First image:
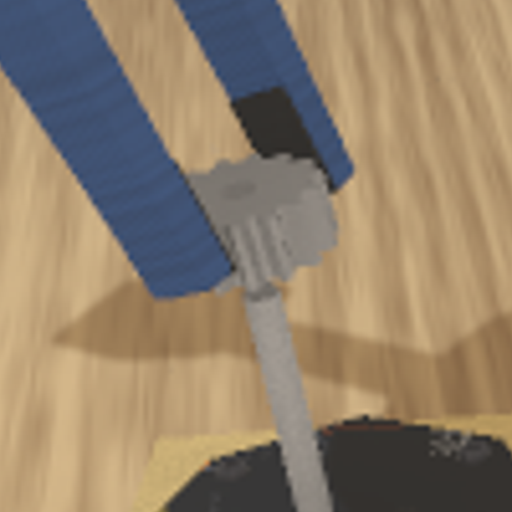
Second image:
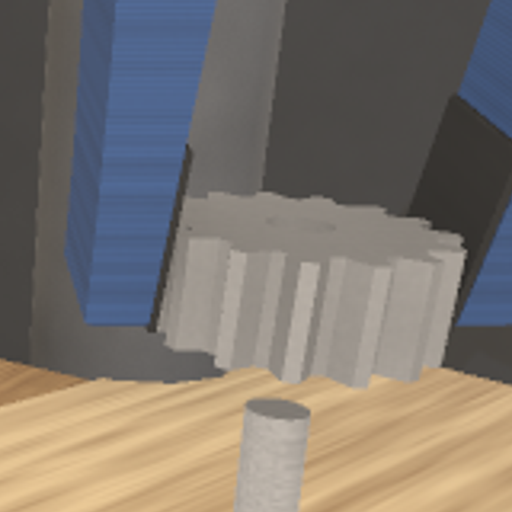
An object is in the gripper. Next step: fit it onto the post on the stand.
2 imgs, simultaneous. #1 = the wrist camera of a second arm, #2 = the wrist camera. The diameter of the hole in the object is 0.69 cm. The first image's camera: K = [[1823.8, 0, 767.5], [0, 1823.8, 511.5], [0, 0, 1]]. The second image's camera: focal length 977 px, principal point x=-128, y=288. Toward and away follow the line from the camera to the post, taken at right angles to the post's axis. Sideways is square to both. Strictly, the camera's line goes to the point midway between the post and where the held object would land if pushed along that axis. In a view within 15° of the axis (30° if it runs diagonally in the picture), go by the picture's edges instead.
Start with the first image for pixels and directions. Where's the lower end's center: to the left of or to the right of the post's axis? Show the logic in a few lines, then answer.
Lower end at x=255, y=251, post at x=261, y=291
Gap along the axis ≈ 8.5 mm
Pushed straight on, it lands at x=266, y=293
Its miss has a component of 4.7 px right
Scale that way ≈ 5.73 px/mm
Offset = 4.7 / 5.73 = 0.8 mm
=> Right

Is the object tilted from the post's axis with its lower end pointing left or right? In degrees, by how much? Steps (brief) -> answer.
Lower end at x=255, y=251
10 mm back along its center line: x=239, y=200
If it were straight, that would be at x=243, y=200
The difference has a component of 3.6 px left
At about 5.94 px/mm, that's 3.6 / 5.94 = 0.6 mm
Its top leans asin(0.6 / 10) = 3° that way, so its lower end points right
=> 3° right

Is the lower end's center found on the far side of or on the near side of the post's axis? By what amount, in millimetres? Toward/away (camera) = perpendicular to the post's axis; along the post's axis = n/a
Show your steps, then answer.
The first image: lower end at x=255, y=251, post at x=261, y=291
The second image: lower end at x=283, y=330, post at x=277, y=408
Let g be the gap along the axis, d the offset away from the first image's camera, and s the offset to the right in the first image
s ≈ 0.8 mm
In the first image it looks 7.1 mm out along the axis: 0.88 g + 0.47 d = 7.1
In the second image it looks 8.4 mm out along the axis: 0.94 g - 0.3 d + 0.14 s = 8.4
Solving: g = 8.5 mm, d = -0.9 mm
=> 0.9 mm to the near side
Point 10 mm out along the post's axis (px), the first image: x=248, y=242
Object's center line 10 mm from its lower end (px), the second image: x=298, y=240
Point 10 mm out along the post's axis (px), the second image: x=288, y=319
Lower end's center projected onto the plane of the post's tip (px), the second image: x=274, y=404
